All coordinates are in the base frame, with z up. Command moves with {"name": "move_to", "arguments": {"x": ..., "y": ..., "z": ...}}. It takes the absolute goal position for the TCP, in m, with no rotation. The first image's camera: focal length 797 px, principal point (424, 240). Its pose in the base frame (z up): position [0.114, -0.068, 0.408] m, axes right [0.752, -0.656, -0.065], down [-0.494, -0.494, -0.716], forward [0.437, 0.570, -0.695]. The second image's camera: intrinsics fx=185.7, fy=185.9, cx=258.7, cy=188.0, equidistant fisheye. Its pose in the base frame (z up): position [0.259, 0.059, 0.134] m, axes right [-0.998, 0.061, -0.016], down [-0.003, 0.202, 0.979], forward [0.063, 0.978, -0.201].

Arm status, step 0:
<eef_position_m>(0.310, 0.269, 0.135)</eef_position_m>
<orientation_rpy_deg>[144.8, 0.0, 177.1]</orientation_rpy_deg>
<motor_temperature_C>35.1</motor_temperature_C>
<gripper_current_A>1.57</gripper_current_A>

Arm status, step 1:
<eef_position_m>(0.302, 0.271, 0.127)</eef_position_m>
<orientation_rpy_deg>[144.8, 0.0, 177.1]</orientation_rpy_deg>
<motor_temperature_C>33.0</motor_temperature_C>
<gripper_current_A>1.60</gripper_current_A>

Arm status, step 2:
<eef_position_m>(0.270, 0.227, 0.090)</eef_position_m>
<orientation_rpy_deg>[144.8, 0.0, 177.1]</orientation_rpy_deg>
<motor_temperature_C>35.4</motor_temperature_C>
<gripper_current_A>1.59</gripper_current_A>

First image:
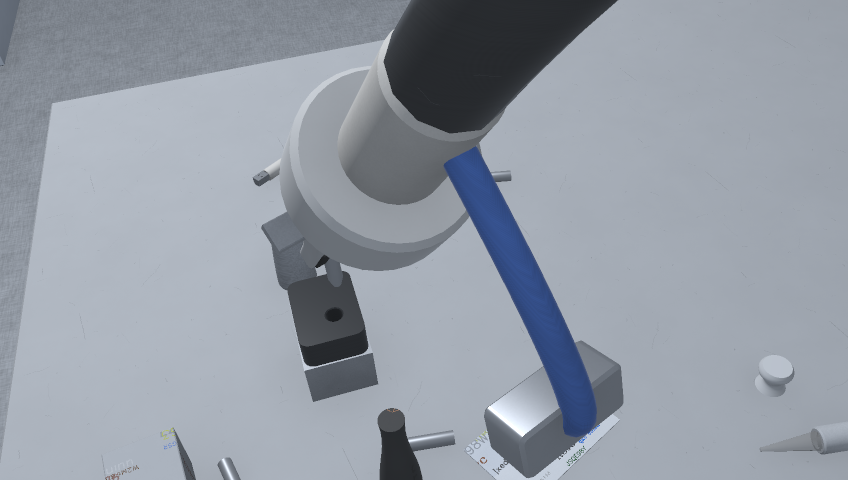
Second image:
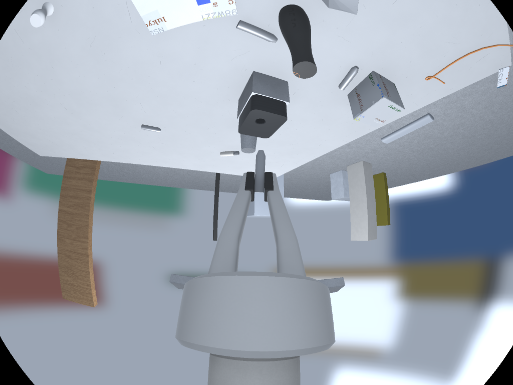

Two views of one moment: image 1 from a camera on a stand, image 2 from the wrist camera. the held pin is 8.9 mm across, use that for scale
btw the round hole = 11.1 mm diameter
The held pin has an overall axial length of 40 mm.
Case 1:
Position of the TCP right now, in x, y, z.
(0.270, 0.227, 0.090)

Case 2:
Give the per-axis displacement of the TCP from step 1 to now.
(-0.032, -0.044, -0.037)
